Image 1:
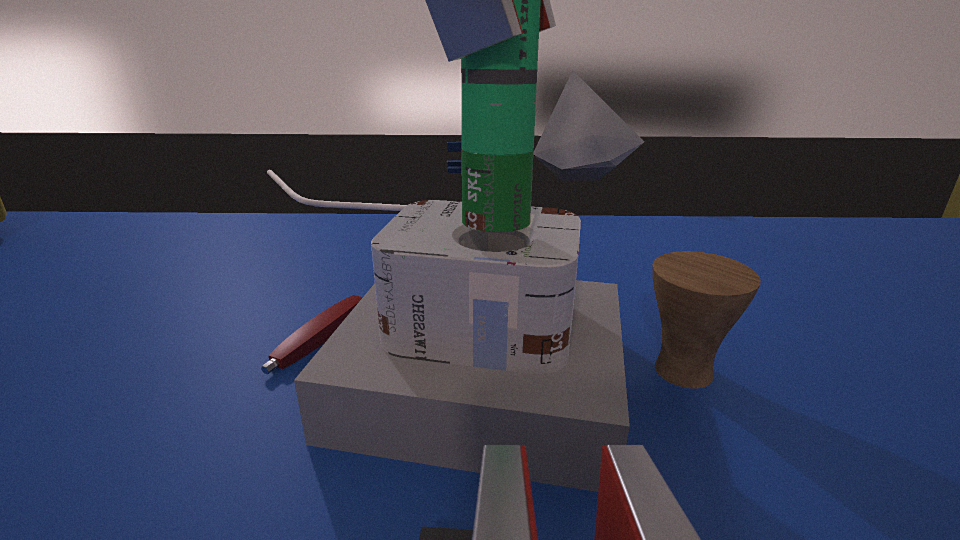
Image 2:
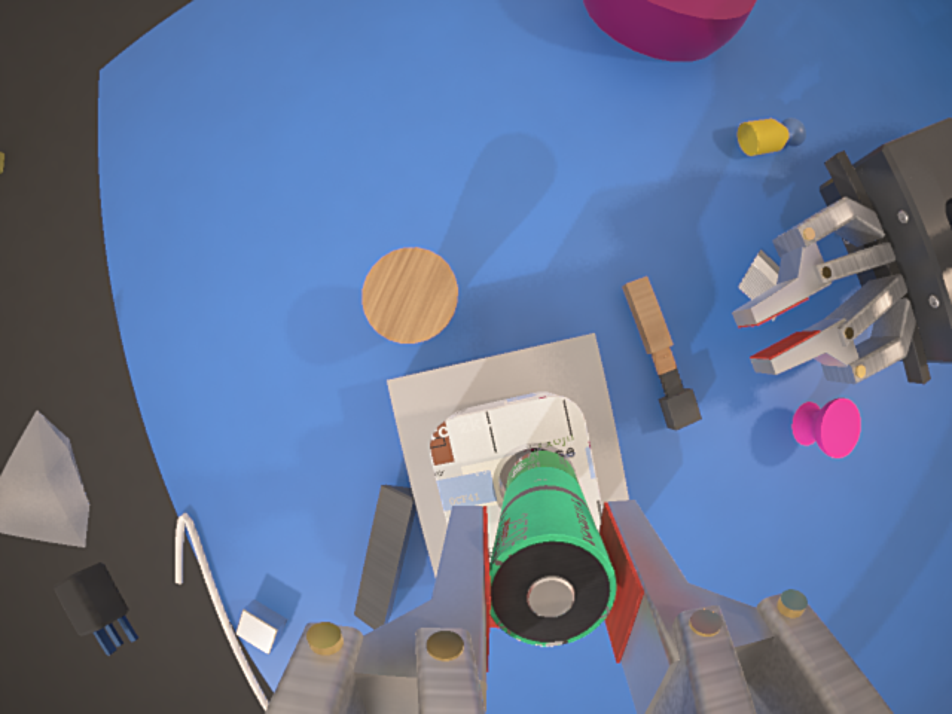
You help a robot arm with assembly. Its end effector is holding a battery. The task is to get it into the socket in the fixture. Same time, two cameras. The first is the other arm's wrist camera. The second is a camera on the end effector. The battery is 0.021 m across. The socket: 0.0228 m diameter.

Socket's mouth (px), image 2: [534, 484]
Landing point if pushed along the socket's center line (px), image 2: [540, 480]
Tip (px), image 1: [496, 222]
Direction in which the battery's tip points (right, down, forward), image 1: [-0.01, 0.93, 0.37]
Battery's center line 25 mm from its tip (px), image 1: [497, 139]
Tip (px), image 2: [542, 484]
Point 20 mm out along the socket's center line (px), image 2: [540, 501]
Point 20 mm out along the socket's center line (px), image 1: [495, 172]
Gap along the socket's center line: 4.8 mm
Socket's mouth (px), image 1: [494, 234]
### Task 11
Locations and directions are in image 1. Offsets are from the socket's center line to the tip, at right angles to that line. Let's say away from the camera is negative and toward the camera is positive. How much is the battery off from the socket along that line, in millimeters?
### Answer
+2.1 mm
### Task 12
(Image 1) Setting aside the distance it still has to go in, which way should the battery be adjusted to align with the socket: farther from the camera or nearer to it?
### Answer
Farther
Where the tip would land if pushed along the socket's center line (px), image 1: [495, 237]
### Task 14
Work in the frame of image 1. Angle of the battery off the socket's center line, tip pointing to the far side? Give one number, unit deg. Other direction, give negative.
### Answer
-4
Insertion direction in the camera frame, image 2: [0.05, 0.04, 1.00]
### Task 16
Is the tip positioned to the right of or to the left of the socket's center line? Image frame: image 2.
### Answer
Right
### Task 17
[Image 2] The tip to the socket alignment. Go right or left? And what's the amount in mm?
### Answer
1.8 mm left
